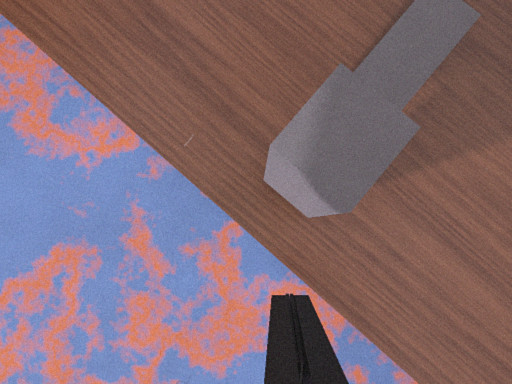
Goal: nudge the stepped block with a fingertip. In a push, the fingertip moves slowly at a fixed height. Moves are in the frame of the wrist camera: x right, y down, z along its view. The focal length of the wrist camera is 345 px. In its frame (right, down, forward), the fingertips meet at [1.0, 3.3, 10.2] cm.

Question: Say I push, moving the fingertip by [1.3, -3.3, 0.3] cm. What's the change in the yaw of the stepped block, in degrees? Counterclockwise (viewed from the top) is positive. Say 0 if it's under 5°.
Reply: 0
